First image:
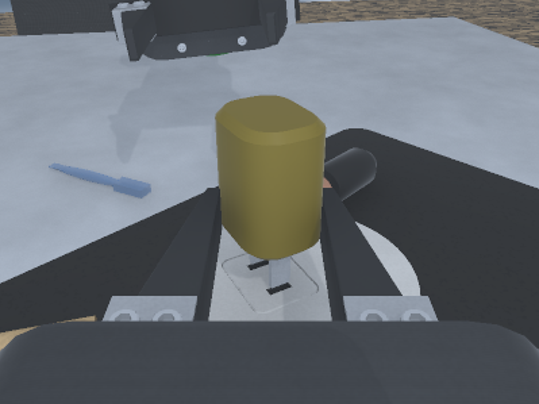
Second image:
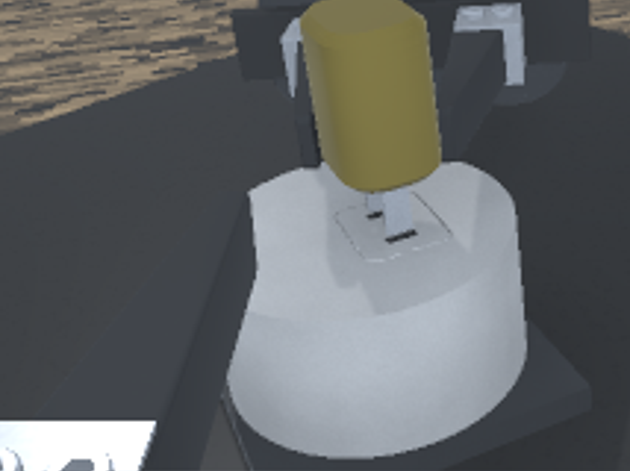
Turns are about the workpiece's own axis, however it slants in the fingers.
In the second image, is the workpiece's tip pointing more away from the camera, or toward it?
Away
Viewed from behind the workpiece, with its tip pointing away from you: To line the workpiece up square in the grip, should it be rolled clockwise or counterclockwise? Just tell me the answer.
Clockwise
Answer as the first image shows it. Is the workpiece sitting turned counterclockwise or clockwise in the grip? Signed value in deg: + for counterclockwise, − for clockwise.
29
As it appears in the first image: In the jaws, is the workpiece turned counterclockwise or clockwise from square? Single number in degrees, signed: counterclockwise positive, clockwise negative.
29
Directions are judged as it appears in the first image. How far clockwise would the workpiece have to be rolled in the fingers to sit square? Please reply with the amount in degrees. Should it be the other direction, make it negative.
29
